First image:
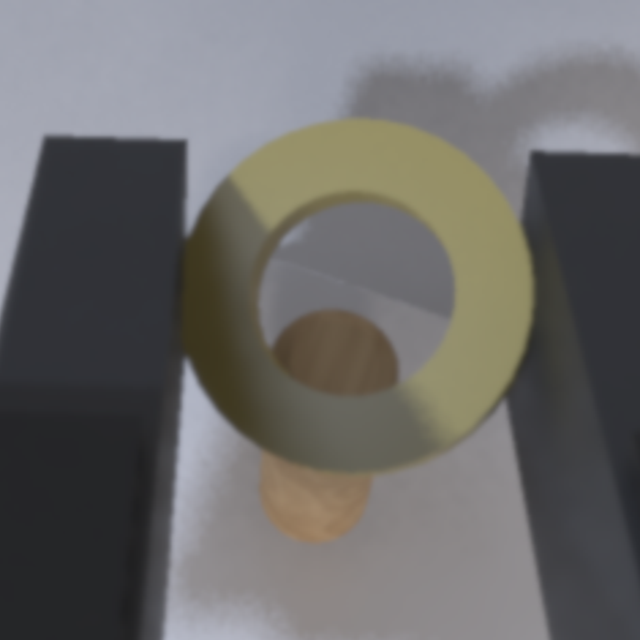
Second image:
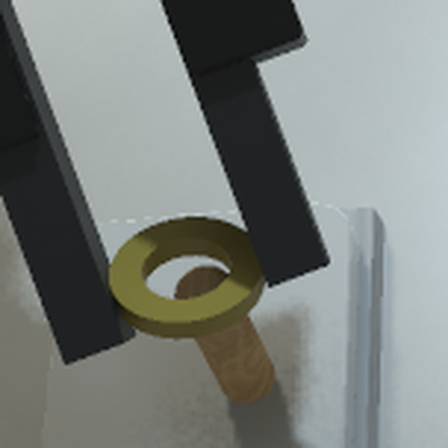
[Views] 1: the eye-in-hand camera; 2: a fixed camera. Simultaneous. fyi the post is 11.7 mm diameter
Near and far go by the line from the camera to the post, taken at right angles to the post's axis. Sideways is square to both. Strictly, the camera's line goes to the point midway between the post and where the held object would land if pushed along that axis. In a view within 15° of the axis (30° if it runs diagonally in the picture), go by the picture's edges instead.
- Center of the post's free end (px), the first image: (334, 362)
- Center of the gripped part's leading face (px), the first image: (358, 301)
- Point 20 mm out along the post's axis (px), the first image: (349, 270)
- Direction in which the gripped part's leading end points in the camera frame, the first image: [0.20, 0.18, 0.96]
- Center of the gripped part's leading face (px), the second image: (188, 286)
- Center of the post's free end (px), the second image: (200, 286)
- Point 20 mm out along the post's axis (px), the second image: (173, 233)
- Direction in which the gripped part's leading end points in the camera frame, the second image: [0.04, 0.76, 0.65]
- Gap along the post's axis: 6.2 mm
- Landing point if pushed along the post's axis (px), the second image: (197, 302)
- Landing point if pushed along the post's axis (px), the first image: (353, 328)

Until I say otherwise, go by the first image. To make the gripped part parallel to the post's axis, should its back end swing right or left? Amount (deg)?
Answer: 9° right

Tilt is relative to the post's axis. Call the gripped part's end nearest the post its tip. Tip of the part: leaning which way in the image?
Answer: Right

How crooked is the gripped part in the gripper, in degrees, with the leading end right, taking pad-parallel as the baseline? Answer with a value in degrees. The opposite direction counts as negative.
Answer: 12

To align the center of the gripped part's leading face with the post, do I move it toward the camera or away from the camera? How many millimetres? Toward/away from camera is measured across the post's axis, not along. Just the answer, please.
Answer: 3.4 mm toward

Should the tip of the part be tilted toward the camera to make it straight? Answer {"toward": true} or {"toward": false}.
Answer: {"toward": true}

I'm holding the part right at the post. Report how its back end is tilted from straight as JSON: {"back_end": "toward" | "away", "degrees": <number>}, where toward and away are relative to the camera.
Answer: {"back_end": "toward", "degrees": 15}

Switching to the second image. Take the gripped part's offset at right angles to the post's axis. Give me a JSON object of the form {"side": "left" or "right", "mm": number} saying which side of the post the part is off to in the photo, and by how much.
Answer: {"side": "left", "mm": 2.1}
